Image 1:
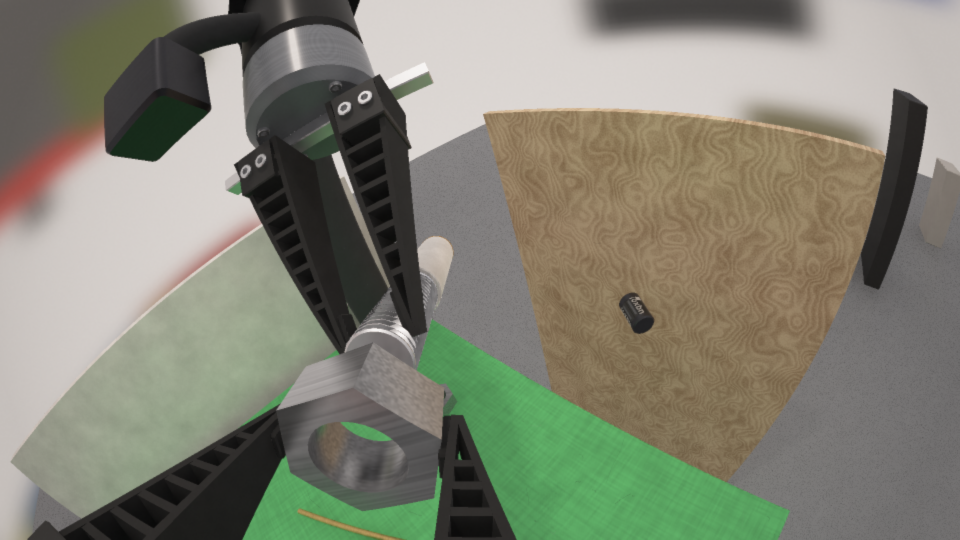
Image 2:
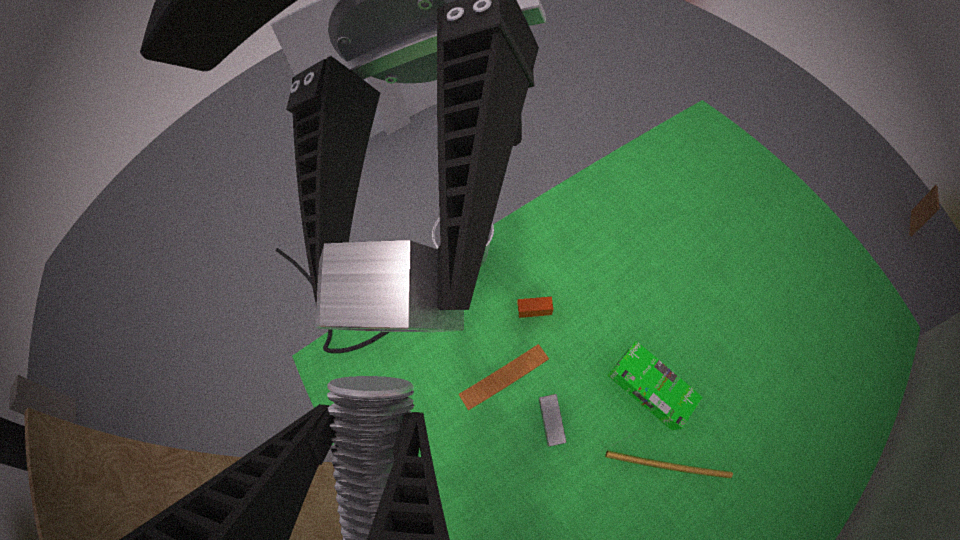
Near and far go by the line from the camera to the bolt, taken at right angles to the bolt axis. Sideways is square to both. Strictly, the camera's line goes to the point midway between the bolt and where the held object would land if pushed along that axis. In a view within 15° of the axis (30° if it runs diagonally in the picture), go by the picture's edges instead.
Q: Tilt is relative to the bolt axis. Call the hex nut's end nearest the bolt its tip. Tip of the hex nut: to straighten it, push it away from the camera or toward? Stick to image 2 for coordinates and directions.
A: Away
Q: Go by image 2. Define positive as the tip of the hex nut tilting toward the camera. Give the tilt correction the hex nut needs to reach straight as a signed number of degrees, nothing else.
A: -3
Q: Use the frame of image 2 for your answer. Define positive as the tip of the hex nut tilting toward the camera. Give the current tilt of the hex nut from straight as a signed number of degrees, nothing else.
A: 3
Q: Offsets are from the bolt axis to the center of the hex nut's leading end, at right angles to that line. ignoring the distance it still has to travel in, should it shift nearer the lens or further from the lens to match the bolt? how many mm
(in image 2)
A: nearer the lens, 6.2 mm
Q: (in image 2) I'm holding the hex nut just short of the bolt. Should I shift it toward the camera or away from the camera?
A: I should shift it toward the camera.
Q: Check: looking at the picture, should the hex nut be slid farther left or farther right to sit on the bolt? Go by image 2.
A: Farther left
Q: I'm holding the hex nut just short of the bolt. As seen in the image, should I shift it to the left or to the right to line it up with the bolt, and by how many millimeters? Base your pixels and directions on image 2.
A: To the left, 4.2 mm
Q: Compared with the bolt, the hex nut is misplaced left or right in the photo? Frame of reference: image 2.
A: Right
